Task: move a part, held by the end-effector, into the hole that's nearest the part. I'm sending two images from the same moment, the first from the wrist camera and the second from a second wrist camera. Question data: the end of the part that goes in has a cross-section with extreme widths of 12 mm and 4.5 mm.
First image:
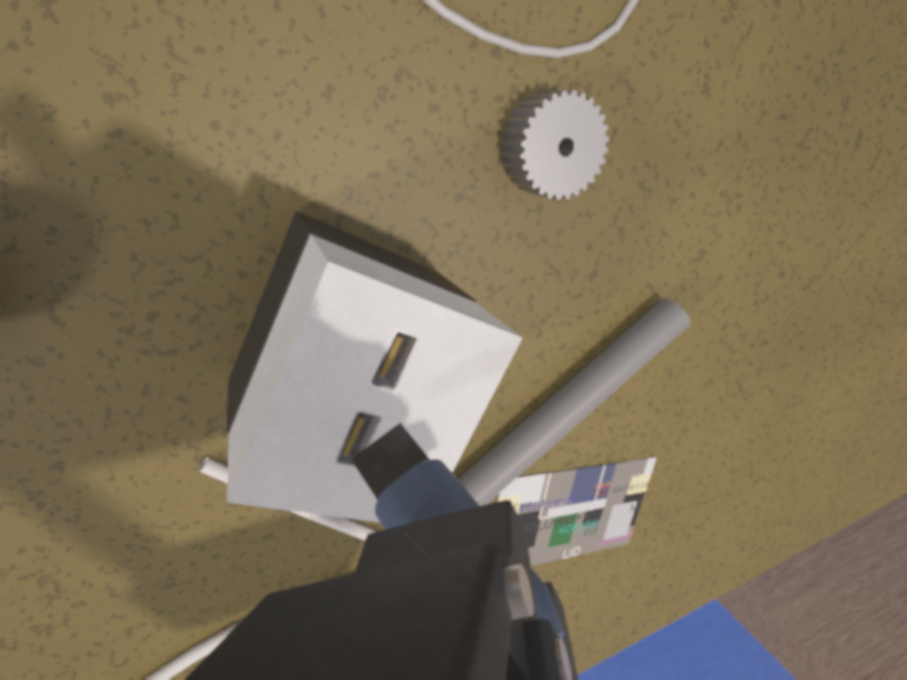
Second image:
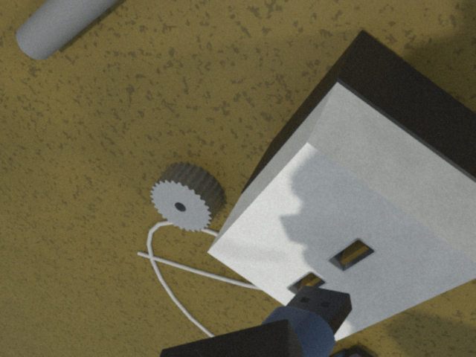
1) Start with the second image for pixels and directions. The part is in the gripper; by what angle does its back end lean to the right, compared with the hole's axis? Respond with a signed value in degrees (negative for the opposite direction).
-14
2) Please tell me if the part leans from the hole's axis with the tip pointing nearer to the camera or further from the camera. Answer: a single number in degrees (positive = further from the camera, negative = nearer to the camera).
12
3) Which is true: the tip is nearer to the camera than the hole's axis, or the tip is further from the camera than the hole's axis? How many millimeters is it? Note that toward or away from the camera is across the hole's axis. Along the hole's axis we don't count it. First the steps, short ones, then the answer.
The second image: tip at (327, 296), hole at (350, 255)
The first image: tip at (379, 445), hole at (358, 439)
Let g be the gap along the axis, d the offset away from the second image's camera, and s the offset to the right in the second image
s ≈ -2.4 mm
In the second image it looks 10.8 mm out along the axis: 0.77 g + 0.64 d + 0.01 s = 10.8
In the first image it looks 2.6 mm out along the axis: 0.58 g - 0.79 d - 0.2 s = 2.6
Solving: g = 10.1 mm, d = 4.7 mm
Final answer: further, 4.7 mm
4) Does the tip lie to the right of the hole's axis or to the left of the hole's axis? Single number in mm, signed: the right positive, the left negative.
-2.4
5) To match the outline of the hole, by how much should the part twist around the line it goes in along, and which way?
Anticlockwise, 39°.
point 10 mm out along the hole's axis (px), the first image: (368, 466)
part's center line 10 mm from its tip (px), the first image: (404, 479)
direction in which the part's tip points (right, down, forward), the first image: [-0.57, -0.51, 0.64]
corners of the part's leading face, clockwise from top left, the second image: (303, 284), (350, 292), (353, 309), (307, 299)
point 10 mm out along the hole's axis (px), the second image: (341, 288)
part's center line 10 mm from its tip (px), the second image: (307, 322)
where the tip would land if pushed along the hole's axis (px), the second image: (337, 264)
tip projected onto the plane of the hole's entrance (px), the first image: (367, 419)
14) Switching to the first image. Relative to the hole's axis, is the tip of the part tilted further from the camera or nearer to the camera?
nearer
